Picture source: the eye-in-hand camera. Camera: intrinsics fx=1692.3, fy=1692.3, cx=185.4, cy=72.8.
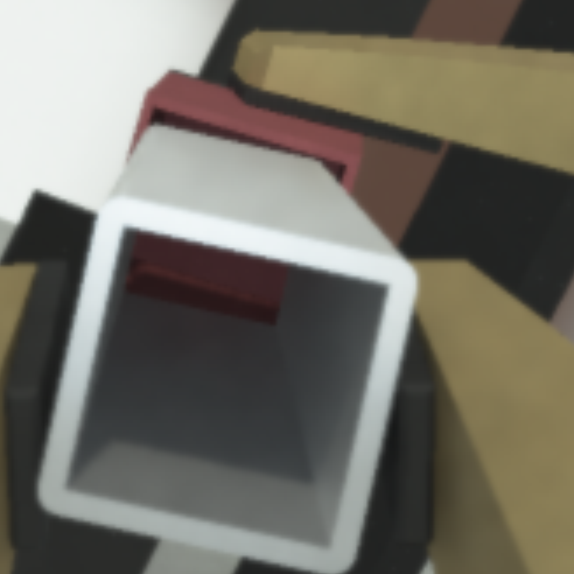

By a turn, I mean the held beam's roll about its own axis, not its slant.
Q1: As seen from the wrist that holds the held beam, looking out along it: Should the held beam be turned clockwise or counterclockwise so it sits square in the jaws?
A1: counterclockwise
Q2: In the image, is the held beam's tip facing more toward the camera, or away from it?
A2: away
